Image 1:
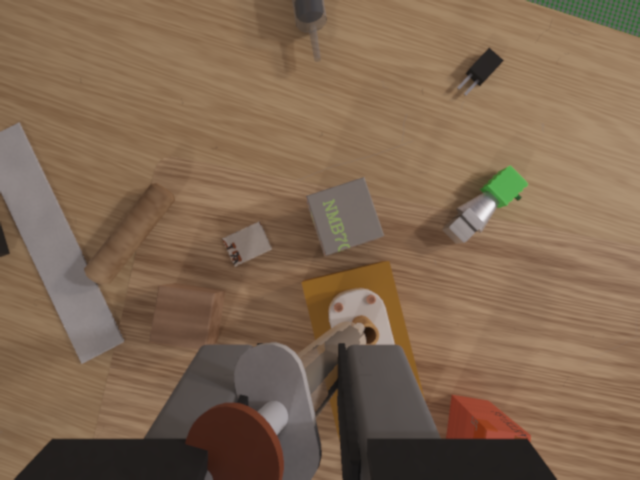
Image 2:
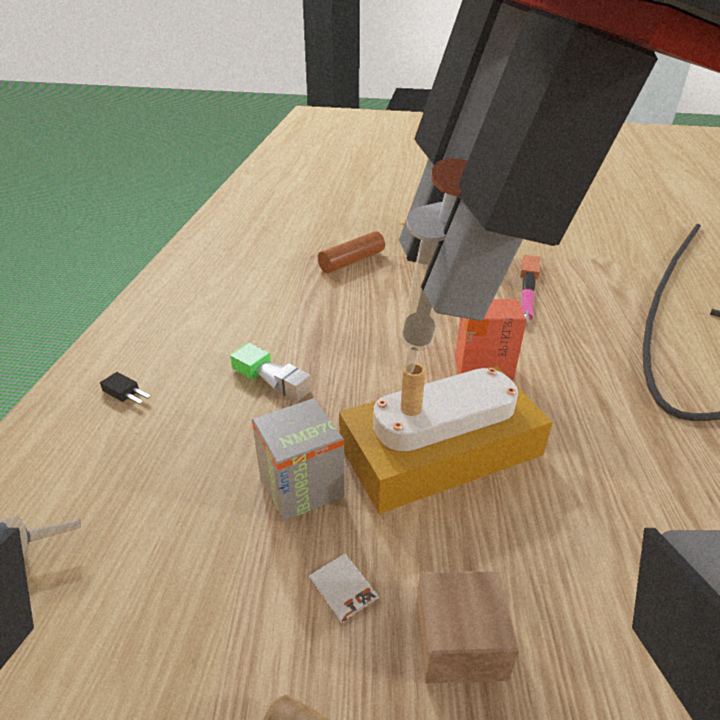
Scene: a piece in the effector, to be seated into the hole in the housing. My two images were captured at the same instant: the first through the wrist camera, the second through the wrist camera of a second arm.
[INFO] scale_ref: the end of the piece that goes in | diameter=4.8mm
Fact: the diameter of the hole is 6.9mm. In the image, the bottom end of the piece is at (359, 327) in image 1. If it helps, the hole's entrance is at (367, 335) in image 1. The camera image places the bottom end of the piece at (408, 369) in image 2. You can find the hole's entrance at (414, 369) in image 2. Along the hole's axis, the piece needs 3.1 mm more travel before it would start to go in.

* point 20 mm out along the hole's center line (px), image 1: (375, 347)
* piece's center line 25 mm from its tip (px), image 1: (344, 343)
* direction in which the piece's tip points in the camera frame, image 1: [0.30, 0.04, 0.95]
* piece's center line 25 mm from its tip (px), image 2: (418, 331)
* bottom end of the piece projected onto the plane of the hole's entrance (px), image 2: (408, 375)
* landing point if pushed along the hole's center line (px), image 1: (358, 326)
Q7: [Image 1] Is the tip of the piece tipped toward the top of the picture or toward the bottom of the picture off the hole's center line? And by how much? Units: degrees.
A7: 1° up
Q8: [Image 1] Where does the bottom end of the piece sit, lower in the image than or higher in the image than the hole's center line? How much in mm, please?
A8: 3.5 mm higher
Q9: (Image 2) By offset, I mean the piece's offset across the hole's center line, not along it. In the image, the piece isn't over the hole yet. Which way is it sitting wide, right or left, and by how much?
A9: Left, 2.3 mm
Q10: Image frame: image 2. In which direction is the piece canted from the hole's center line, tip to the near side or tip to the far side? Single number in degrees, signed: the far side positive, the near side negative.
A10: 16
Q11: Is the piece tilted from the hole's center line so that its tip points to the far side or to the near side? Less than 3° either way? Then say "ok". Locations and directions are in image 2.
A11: far side
